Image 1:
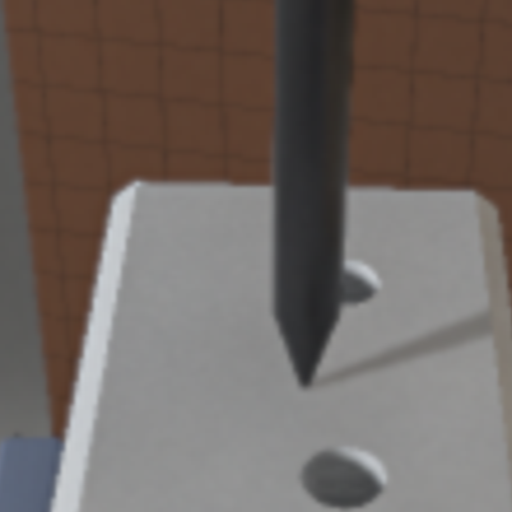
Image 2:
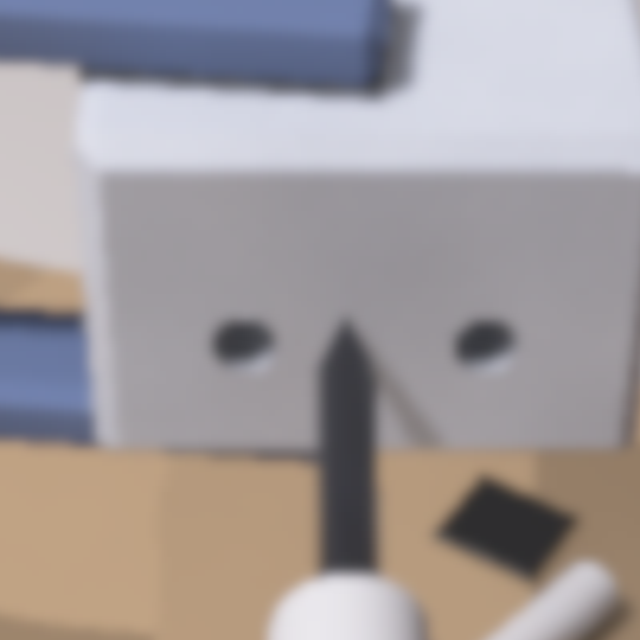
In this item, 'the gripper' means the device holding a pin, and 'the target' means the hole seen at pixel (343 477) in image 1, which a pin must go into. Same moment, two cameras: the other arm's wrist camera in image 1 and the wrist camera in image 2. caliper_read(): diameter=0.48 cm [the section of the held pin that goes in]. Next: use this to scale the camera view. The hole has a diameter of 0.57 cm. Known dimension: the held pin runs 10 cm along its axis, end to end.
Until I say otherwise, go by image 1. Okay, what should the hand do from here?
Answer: Shift the pin 0.29 cm to the right and 0.87 cm toward the viewer. Then push it straight in.
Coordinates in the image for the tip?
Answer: (304, 385)
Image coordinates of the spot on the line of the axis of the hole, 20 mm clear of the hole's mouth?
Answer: (355, 235)
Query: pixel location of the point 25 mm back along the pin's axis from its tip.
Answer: (313, 87)
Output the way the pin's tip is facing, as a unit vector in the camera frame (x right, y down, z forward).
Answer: [-0.01, 0.81, 0.59]
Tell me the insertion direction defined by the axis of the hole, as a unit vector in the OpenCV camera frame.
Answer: [-0.01, 0.82, 0.57]
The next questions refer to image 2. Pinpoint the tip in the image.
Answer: (346, 320)
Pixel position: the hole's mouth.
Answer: (244, 345)
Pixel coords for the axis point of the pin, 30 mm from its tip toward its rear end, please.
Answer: (348, 549)
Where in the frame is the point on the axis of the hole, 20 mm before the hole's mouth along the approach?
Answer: (242, 492)
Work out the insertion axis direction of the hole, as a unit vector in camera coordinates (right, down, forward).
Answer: [-0.04, -0.70, 0.71]
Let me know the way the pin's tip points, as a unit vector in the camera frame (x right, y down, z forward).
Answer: [-0.02, -0.70, 0.71]
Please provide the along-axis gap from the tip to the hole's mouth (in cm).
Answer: 0.02 cm
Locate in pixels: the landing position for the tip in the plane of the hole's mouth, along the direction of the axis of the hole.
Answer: (345, 319)
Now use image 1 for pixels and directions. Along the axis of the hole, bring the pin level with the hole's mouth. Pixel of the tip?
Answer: (304, 387)
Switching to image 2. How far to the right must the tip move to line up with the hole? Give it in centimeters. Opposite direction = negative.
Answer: -0.88
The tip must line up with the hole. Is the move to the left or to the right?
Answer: Left
